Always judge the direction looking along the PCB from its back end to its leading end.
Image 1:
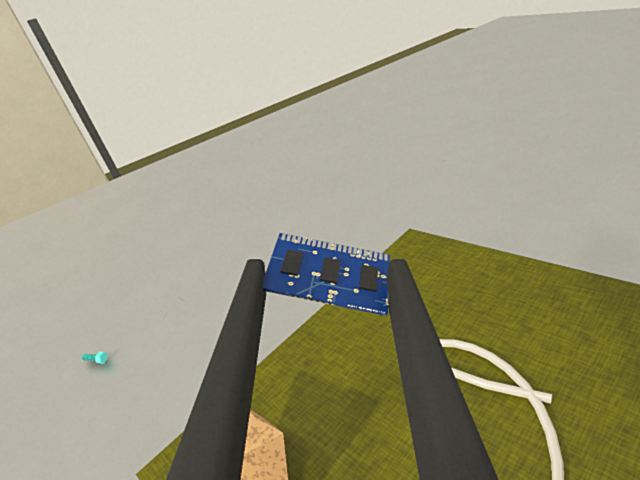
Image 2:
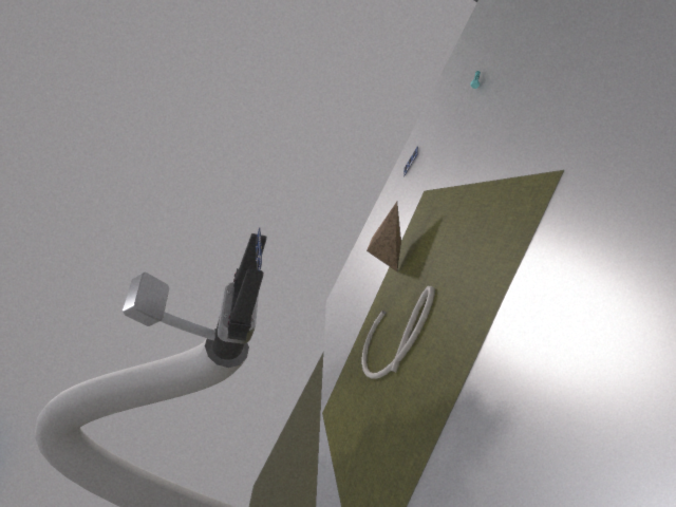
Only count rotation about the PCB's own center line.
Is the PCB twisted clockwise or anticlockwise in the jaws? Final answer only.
clockwise

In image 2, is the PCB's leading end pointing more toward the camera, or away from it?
toward
